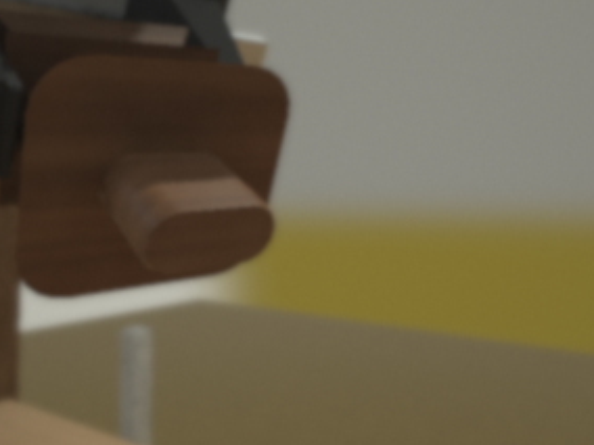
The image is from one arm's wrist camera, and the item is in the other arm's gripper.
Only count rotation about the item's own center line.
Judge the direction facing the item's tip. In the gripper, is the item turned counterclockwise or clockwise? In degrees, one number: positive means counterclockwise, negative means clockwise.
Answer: 4
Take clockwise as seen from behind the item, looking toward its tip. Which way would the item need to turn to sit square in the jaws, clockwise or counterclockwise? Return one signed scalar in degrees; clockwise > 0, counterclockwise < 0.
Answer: -4
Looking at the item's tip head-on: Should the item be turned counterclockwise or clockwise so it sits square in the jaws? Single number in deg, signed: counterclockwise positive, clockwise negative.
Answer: -4
